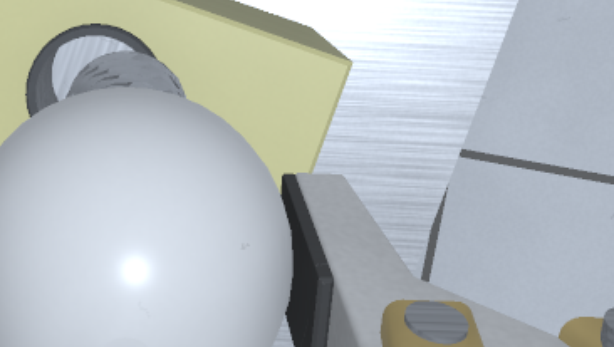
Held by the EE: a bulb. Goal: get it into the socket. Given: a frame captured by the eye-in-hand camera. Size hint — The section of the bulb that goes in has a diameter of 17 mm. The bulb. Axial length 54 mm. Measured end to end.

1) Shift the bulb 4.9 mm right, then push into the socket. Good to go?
No. That move goes the wrong way. Tilt the bulb's back end 3 degrees left and 12 degrees up in the image, pivoting on its leading end. Move the bulb 4.9 mm left. Then guide it straight in.
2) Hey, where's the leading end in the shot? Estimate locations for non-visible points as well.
(125, 105)
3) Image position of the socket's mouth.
(95, 95)
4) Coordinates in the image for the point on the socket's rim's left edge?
(35, 94)
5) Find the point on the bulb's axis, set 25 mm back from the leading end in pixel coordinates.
(125, 193)
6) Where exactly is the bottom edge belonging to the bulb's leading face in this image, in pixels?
(125, 155)
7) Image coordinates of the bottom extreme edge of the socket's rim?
(95, 154)
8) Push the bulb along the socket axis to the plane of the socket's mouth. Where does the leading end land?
(128, 94)
